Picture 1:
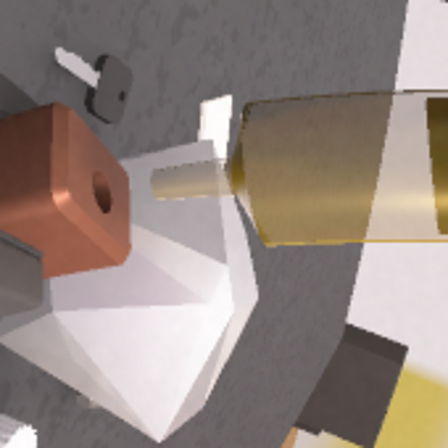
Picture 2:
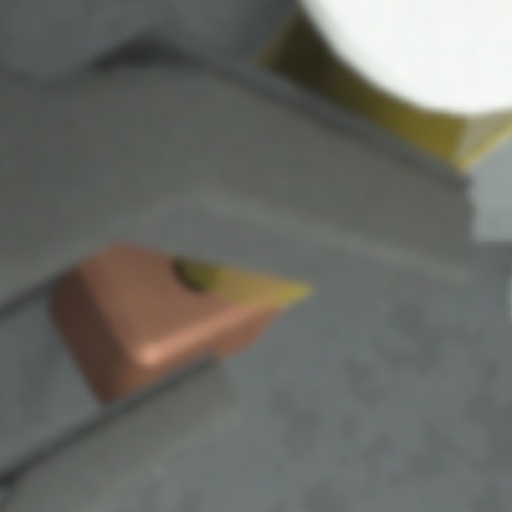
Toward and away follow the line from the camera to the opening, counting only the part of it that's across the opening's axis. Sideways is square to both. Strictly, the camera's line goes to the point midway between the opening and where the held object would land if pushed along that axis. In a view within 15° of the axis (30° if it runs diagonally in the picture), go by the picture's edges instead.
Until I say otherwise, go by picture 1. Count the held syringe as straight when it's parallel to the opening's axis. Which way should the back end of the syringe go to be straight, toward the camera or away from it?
Away from the camera, by 3°.

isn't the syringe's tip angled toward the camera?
no

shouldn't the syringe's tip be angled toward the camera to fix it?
yes

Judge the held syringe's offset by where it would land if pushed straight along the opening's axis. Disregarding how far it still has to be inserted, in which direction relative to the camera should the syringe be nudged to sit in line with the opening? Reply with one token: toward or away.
away

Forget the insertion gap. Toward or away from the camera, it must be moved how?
Away from the camera

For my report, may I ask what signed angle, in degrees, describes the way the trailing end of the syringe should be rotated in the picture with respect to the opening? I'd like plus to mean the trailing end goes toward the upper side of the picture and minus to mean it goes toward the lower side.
+3°

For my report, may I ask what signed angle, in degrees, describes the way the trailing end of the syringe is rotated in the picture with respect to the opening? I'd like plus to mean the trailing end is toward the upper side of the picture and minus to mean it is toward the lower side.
-3°

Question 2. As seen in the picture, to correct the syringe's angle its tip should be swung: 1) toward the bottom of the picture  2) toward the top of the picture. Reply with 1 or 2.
1
